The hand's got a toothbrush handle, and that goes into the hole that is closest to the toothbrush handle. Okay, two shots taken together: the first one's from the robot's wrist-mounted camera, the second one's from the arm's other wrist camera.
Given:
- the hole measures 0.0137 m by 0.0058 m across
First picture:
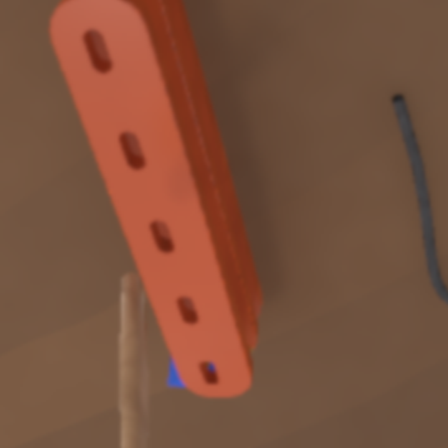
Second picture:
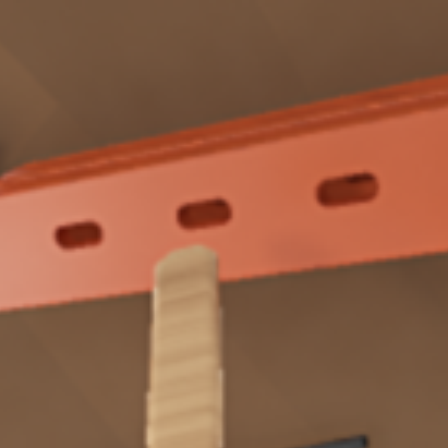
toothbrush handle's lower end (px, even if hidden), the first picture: x=134, y=287
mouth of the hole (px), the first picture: x=162, y=237
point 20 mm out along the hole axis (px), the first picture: x=150, y=283
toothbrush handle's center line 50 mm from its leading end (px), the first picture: x=134, y=379
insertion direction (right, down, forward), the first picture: [0.19, -0.64, 0.74]
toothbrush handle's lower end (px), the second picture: x=187, y=254
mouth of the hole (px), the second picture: x=203, y=214
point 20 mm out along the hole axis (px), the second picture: x=166, y=242
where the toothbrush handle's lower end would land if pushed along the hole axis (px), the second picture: x=243, y=208
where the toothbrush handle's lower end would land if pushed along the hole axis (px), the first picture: x=154, y=213
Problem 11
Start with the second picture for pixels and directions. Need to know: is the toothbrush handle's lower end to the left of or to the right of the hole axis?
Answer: right
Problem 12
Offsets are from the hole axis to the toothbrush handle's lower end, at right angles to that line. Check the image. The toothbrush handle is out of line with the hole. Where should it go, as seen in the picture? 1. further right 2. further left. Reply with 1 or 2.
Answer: 2
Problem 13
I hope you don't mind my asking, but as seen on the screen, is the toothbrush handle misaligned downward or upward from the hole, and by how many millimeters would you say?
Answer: Upward, 2.4 mm
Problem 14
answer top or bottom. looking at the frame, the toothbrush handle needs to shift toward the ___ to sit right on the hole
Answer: bottom
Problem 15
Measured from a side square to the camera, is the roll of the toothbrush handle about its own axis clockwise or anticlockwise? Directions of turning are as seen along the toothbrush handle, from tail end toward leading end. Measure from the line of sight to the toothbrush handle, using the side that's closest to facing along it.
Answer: anticlockwise
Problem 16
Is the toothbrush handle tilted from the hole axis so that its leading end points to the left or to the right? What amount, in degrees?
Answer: left, 22°
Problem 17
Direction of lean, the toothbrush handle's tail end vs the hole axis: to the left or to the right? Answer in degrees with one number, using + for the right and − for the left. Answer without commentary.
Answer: 22
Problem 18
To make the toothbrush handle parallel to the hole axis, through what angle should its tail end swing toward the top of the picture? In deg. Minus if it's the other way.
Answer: 11
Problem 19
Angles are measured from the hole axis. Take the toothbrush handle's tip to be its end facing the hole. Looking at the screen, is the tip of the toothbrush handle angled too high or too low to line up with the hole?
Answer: Too high
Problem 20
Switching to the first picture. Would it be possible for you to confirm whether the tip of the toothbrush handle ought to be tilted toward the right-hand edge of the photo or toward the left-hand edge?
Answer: It ought to be tilted toward the right-hand edge.
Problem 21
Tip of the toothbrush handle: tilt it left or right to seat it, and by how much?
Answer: Right by 6°
